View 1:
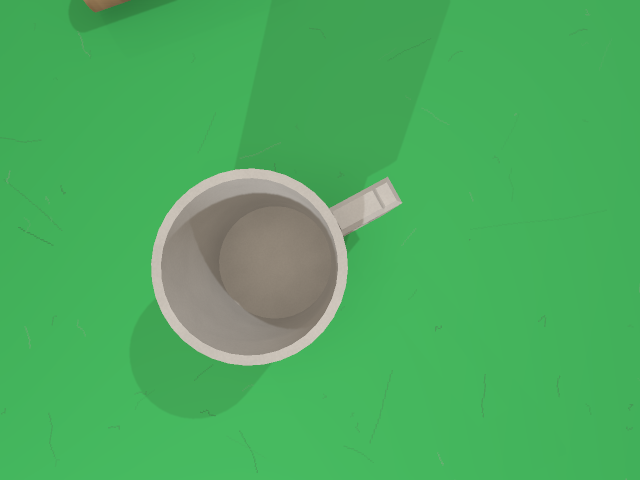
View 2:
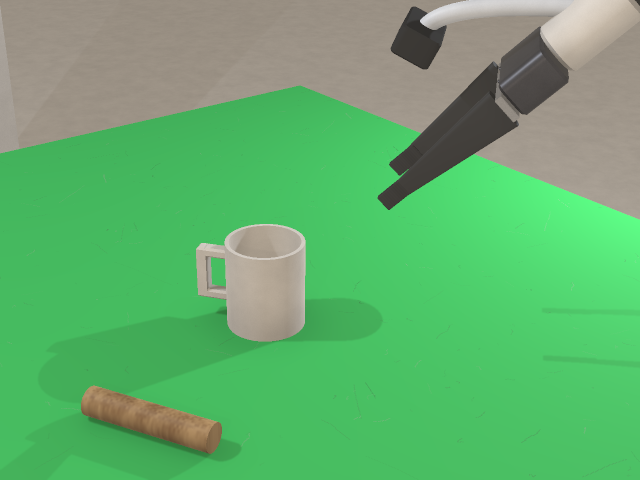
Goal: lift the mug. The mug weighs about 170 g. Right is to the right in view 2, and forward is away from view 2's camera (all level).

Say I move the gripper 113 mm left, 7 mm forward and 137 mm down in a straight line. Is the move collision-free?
No.
